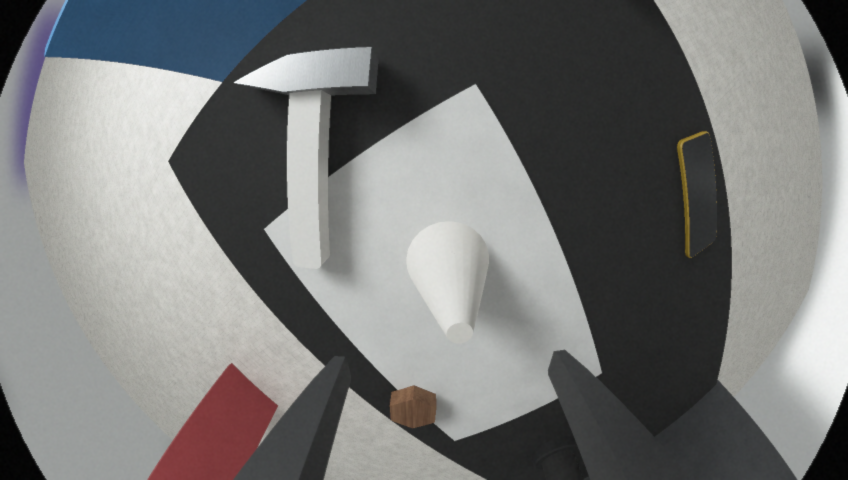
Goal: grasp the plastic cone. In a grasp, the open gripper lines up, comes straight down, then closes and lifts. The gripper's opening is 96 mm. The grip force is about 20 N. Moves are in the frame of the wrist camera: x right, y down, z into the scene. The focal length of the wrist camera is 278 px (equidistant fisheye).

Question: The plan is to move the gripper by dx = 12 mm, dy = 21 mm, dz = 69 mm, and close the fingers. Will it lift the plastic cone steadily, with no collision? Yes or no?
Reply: No

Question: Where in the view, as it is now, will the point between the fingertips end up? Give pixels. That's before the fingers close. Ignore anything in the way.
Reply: [459, 352]

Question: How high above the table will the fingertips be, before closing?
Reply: 80 mm

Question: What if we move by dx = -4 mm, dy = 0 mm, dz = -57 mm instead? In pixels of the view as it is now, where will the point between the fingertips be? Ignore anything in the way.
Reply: [456, 454]

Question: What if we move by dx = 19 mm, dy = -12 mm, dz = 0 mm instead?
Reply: [495, 343]
